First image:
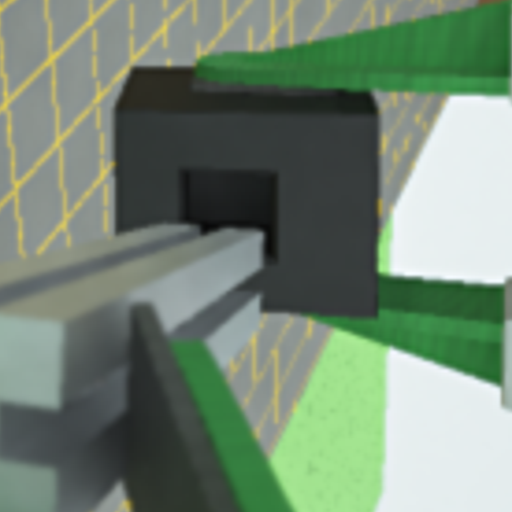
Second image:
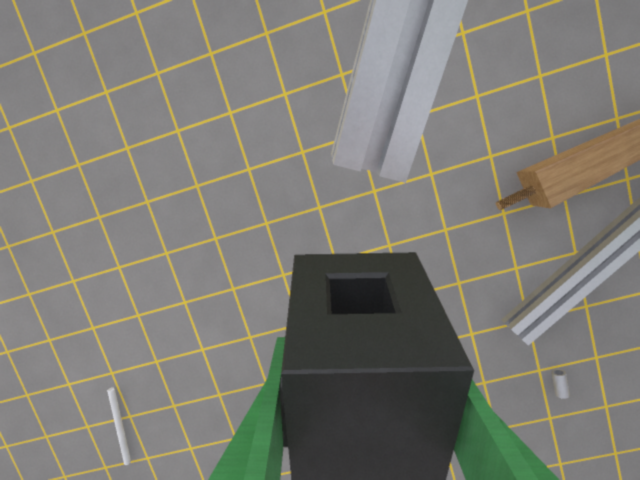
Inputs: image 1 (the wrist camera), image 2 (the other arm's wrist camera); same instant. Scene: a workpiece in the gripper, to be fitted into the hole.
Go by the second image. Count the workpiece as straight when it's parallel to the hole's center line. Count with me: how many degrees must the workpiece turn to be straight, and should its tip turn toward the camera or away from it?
8 degrees, away from the camera.
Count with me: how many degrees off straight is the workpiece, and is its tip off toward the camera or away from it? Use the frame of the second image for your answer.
8 degrees, toward the camera.
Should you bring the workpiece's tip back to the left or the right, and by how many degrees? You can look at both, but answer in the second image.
The right, 14°
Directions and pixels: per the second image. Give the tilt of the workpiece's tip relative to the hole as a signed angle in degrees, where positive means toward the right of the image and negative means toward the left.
-14°
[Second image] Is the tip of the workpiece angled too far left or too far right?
Too far left
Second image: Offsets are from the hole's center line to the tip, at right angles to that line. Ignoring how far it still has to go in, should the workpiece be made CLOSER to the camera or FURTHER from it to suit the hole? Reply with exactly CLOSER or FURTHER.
CLOSER
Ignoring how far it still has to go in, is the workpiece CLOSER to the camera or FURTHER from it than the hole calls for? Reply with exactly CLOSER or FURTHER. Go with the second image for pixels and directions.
FURTHER
